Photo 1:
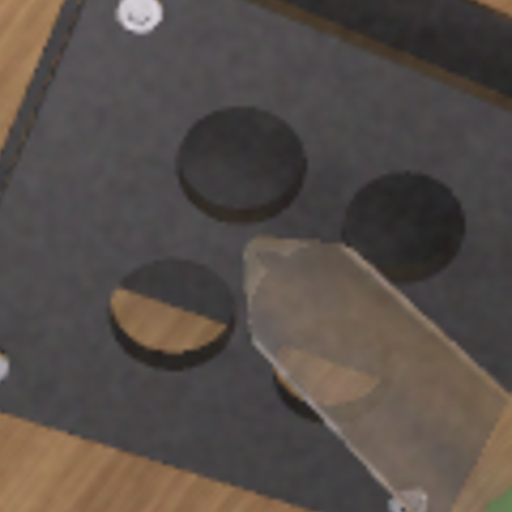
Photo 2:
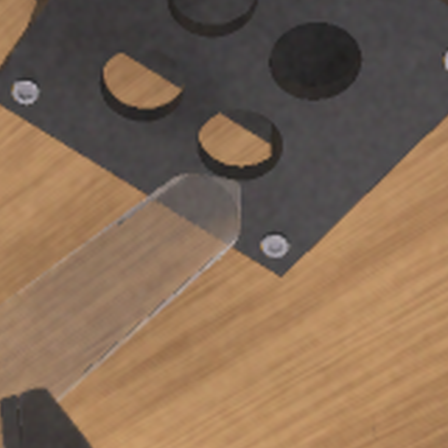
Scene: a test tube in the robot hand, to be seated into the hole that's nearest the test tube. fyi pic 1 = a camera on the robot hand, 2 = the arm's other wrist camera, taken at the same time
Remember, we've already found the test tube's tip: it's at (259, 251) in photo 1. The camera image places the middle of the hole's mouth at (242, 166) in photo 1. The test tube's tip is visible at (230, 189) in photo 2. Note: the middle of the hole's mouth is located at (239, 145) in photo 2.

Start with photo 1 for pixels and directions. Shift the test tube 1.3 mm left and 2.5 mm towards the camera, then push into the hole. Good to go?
No. Swing the test tube's back end 23° left and 6° towards the camera, pivoting on its tip. Then make that move, and push it straight in.
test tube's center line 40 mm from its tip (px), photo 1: (462, 455)
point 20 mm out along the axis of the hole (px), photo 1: (244, 238)
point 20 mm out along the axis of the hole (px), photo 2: (236, 213)
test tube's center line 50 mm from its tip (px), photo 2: (60, 326)
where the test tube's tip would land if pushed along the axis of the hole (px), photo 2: (234, 131)
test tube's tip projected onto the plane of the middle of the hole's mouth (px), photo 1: (255, 187)
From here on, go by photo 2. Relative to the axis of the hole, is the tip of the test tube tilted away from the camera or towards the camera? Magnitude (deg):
away, 10°
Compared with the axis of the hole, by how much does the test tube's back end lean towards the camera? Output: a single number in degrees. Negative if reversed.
+10
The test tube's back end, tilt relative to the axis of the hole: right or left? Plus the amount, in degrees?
left, 22°
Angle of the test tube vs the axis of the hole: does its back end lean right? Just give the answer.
no
